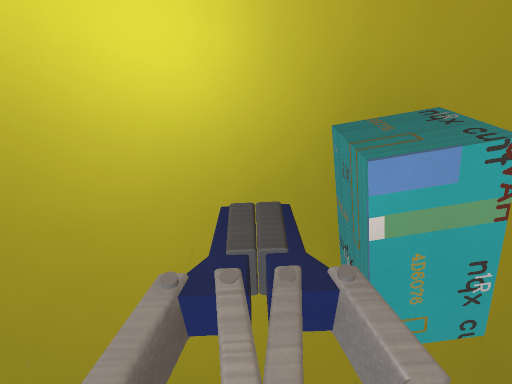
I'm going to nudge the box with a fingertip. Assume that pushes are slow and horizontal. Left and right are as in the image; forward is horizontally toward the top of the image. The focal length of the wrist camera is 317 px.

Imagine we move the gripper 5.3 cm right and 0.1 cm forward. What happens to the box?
It slides along with almost no turn.

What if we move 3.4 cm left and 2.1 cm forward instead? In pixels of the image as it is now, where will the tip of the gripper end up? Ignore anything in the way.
(153, 171)

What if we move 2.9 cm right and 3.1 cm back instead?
(328, 289)

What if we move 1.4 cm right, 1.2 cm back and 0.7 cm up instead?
(295, 261)

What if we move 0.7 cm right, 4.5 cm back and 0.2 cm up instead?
(272, 319)
